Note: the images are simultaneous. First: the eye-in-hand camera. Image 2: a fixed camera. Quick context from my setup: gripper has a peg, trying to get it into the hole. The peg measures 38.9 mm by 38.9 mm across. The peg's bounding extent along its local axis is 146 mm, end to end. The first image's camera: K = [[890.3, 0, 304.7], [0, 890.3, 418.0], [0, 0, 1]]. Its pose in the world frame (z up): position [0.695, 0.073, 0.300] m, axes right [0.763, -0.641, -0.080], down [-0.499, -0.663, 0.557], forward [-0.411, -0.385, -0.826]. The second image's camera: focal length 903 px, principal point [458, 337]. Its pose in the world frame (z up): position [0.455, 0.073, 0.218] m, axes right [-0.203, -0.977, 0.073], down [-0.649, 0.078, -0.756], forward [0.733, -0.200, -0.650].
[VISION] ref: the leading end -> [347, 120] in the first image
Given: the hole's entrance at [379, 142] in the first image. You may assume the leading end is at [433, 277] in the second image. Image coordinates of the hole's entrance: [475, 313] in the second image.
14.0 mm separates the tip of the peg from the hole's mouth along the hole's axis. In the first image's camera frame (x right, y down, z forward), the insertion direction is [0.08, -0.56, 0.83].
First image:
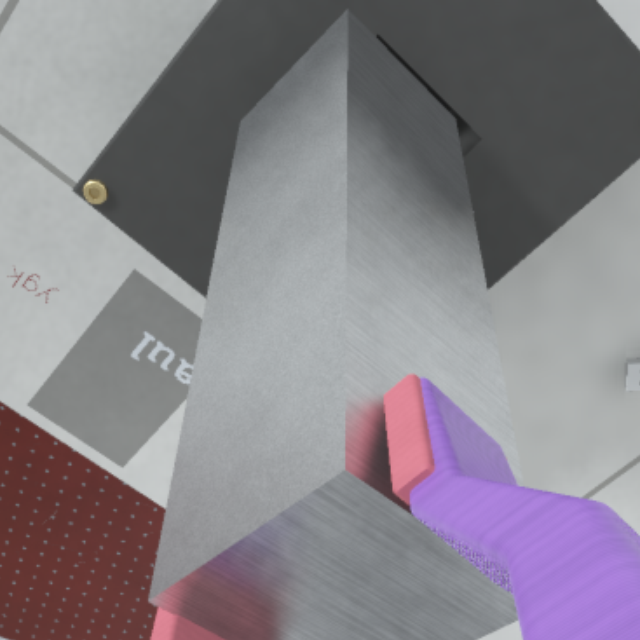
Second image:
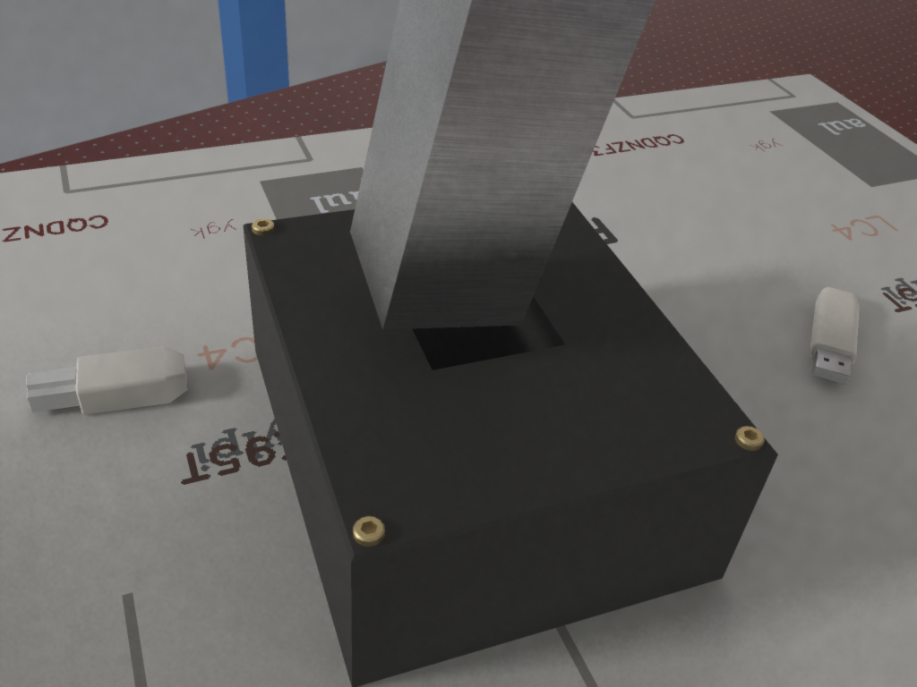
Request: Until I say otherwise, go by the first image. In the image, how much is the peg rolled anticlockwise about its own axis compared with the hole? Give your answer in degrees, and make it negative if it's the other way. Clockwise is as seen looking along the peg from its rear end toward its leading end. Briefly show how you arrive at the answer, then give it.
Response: Across its leading end, its midline runs from [291, 67] to [399, 168]
Matched to the hole, that would run from [289, 69] to [401, 166]
So it's rolled about 2° clockwise
Answer: -2
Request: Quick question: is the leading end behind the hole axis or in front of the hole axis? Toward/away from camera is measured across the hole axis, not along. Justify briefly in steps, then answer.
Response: The first image: leading end at [347, 120], hole at [379, 142]
The second image: leading end at [433, 277], hole at [475, 313]
Let g be the gap along the axis, d the offset away from the first image's camera, and s the offset to the right in the first image
s ≈ -9.0 mm
In the first image it looks -5.3 mm out along the axis: 0.29 g + 0.96 d + 0.06 s = -5.3
In the second image it looks 8.5 mm out along the axis: 0.78 g - 0.28 d + 0.56 s = 8.5
Solving: g = 14.1 mm, d = -9.2 mm
Answer: in front
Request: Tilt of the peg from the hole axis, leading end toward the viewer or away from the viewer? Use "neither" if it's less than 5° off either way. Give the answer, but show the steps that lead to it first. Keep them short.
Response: If it were straight, the peg would be seen about 16° from end-on
It's seen about 26° from end-on
Its rear end leans 26 - 16 = 10° away from the viewer, so its leading end points toward the viewer
Answer: toward
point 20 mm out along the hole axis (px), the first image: [378, 165]
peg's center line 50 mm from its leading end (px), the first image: [346, 226]
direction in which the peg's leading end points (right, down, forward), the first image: [0.04, -0.70, 0.72]
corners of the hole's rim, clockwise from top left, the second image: [389, 283], [511, 263], [565, 344], [432, 370]
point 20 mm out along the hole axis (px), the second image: [481, 256]
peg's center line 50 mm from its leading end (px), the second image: [482, 120]
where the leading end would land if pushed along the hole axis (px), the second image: [431, 316]
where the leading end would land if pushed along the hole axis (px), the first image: [349, 105]
